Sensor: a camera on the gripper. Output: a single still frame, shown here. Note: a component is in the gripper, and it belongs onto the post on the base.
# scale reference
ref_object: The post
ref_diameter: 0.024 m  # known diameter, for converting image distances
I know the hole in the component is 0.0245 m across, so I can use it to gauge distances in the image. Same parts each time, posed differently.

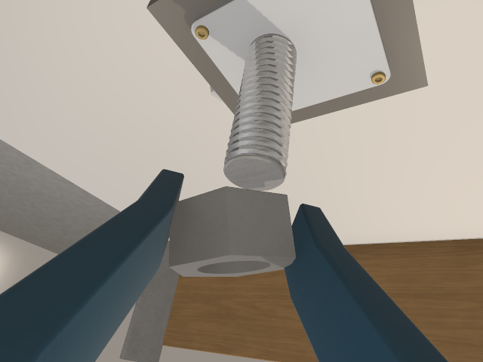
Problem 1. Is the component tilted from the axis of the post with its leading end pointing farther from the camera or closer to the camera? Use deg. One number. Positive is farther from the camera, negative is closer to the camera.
-6.7

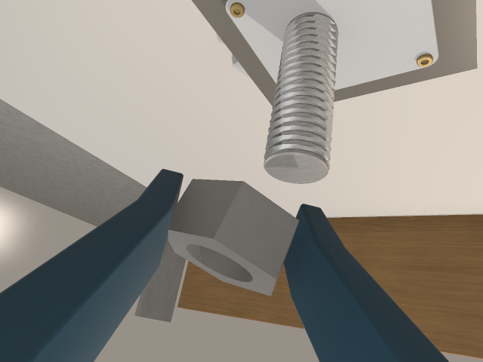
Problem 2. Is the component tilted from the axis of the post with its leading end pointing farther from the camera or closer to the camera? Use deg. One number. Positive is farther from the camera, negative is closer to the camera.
6.3

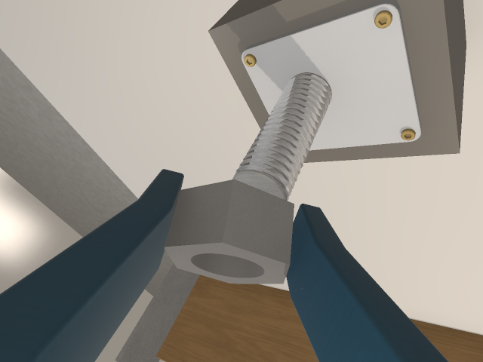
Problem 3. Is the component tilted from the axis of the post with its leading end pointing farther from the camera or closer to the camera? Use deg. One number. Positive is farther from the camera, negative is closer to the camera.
-2.7
